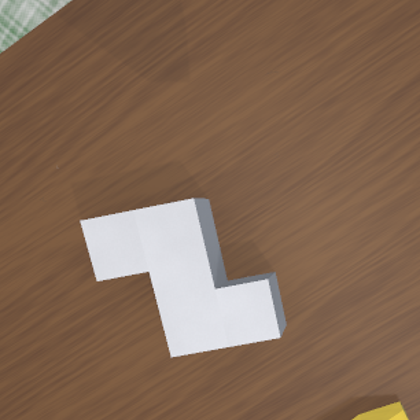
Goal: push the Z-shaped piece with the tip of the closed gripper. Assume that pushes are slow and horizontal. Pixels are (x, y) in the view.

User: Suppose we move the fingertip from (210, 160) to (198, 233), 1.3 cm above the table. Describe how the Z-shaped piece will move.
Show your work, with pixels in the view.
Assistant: In the view, it goes mostly down.
The center of mass is at (190, 276).
The push's line passes through the center of mass.
Pushing down, through the center of mass, slides it with almost no turn.
Answer: It slides along with almost no turn.
